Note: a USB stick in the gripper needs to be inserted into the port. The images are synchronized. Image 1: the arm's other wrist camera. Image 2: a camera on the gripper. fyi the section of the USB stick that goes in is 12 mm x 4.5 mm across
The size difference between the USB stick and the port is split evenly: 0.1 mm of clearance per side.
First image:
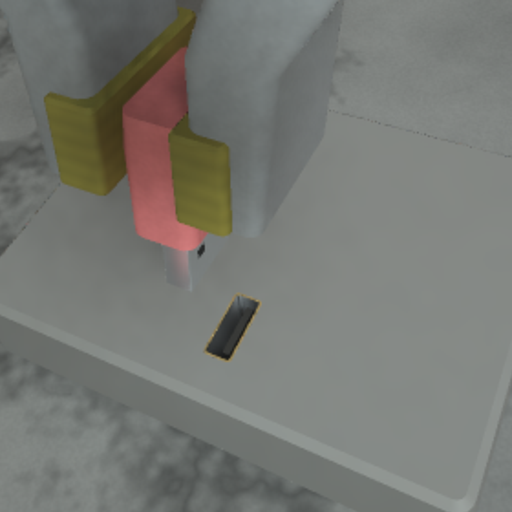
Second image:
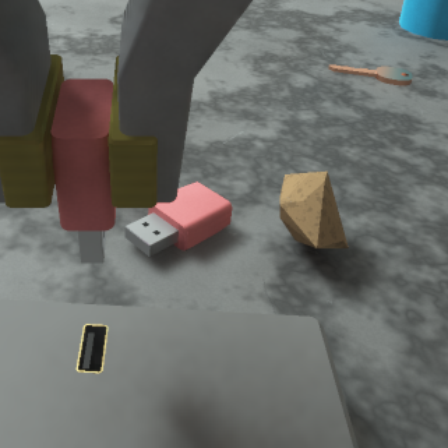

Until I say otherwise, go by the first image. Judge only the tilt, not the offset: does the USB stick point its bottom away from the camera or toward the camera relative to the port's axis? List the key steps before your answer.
Bottom at (198, 260)
30 mm back along its center line: (185, 103)
If it were straight, that would be at (158, 124)
The difference has a component of 15.2 px away from the camera
At about 5.3 px/mm, that's 15.2 / 5.3 = 2.9 mm
Its top leans asin(2.9 / 30) = 6° that way, so its bottom points toward the camera
=> Toward
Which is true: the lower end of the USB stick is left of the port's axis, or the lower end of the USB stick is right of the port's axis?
Left
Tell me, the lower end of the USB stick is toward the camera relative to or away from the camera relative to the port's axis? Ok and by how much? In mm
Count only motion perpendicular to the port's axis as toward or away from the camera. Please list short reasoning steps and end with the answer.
The first image: bottom at (198, 260), port at (233, 326)
The second image: bottom at (94, 240), port at (92, 347)
Let g be the gap along the axis, d the offset away from the first image's camera, and s the offset to the right in the first image
s ≈ -2.5 mm
In the first image it looks 10.9 mm out along the axis: 0.52 g + 0.85 d + 0.01 s = 10.9
In the second image it looks 20.1 mm out along the axis: 0.67 g - 0.6 d - 0.43 s = 20.1
Solving: g = 25.8 mm, d = -2.9 mm
=> Toward, 2.9 mm
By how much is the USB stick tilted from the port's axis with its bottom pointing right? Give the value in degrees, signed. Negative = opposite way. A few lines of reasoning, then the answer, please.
Bottom at (198, 260)
30 mm back along its center line: (185, 103)
If it were straight, that would be at (158, 124)
The difference has a component of 32.2 px right
At about 7.79 px/mm, that's 32.2 / 7.79 = 4.1 mm
Its top leans asin(4.1 / 30) = 8° that way, so its bottom points left
=> -8
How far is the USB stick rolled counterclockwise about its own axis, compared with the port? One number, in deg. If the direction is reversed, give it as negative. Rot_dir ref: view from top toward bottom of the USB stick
+2
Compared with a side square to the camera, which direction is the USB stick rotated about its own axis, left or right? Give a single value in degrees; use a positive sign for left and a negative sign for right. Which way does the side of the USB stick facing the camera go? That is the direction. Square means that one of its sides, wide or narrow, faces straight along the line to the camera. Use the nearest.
+32
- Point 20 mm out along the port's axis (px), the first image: (215, 262)
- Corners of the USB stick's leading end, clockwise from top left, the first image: (204, 229), (229, 238), (192, 293), (165, 283)
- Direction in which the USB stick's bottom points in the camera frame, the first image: [0.00, 0.81, 0.59]
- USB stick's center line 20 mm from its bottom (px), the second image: (88, 165)
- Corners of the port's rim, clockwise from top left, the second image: (85, 325), (106, 326), (100, 371), (77, 370)
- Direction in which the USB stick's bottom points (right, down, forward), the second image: [0.00, 0.81, 0.59]
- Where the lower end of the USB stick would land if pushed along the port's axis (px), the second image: (94, 334)
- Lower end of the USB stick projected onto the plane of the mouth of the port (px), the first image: (223, 344)
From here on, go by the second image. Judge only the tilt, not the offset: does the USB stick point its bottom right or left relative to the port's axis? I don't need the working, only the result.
Right
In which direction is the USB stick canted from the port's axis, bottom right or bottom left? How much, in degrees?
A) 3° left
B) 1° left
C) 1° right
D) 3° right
D
